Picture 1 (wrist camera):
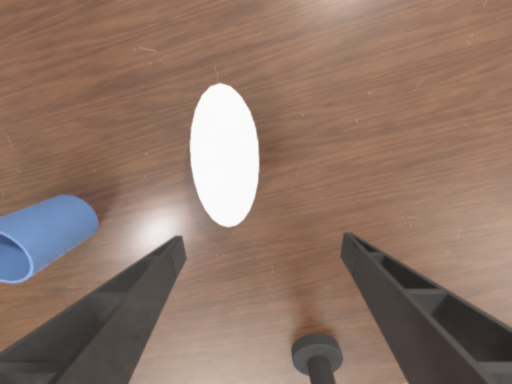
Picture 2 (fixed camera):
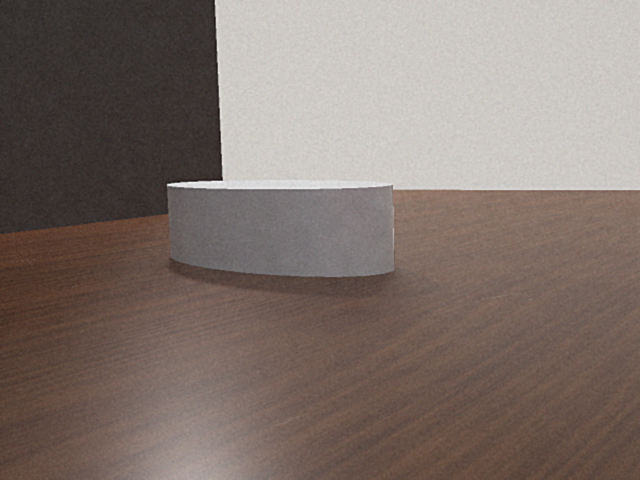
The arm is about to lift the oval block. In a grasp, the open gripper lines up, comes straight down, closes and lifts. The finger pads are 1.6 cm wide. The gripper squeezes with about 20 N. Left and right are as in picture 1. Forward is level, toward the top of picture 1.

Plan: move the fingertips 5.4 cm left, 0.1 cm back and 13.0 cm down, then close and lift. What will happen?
A finger hits the oval block on the way in.

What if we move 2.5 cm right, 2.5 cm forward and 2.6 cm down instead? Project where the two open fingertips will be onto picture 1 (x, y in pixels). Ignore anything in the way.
(233, 190) and (371, 187)

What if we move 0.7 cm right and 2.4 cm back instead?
(201, 280) and (347, 278)

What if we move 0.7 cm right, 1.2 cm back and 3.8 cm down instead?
(214, 230) and (328, 228)

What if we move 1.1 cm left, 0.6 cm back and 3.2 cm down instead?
(187, 227) and (307, 224)
